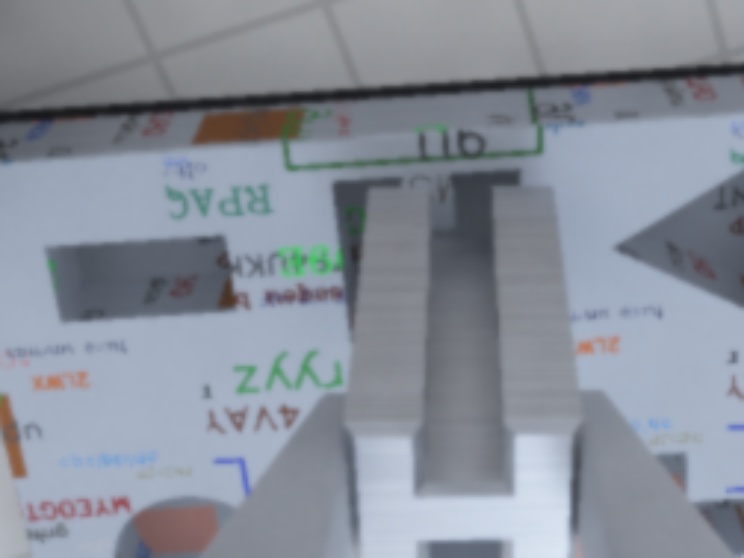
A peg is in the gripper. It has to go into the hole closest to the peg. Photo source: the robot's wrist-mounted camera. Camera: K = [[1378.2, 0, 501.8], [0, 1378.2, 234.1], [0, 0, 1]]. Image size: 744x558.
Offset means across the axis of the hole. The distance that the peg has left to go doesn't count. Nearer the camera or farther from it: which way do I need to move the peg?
Farther from it.
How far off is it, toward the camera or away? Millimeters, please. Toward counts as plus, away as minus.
+1 mm
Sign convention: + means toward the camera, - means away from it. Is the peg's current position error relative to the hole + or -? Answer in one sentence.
The error is +.
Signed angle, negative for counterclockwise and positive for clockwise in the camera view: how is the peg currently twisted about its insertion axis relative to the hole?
3°
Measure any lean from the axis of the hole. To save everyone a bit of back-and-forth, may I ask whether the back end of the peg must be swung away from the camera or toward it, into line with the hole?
Toward
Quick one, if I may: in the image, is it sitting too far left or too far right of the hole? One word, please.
right
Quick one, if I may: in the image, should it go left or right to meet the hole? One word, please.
left
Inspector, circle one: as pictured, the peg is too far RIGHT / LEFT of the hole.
Right
